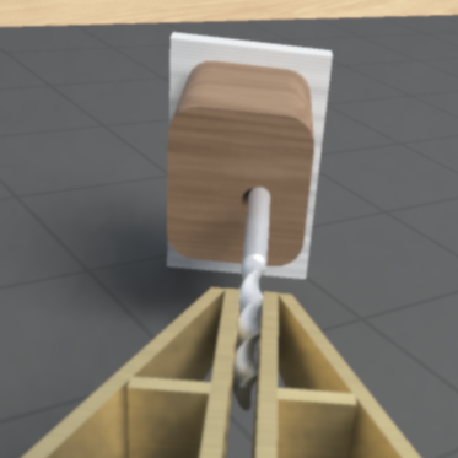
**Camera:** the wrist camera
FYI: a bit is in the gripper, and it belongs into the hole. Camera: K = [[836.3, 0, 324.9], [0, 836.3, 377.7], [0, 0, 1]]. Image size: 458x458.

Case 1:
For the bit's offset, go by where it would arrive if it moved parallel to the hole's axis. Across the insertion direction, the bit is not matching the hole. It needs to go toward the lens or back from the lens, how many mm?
Back from the lens, 2.1 mm.
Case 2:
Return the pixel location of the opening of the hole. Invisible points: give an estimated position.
[255, 201]
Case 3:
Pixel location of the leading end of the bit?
[259, 196]
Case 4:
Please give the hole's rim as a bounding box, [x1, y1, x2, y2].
[241, 188, 269, 214]
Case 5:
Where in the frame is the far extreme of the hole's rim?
[254, 214]
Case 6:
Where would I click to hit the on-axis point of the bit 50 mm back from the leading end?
[245, 372]
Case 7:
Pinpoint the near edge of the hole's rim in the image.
[256, 188]
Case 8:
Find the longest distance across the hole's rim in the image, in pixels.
28 px
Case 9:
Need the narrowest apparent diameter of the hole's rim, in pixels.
26 px
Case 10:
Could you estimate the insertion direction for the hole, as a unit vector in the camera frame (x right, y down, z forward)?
[-0.03, -0.57, 0.82]
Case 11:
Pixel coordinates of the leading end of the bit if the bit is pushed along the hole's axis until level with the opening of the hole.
[260, 189]
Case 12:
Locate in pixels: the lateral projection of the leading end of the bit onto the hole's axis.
[254, 208]
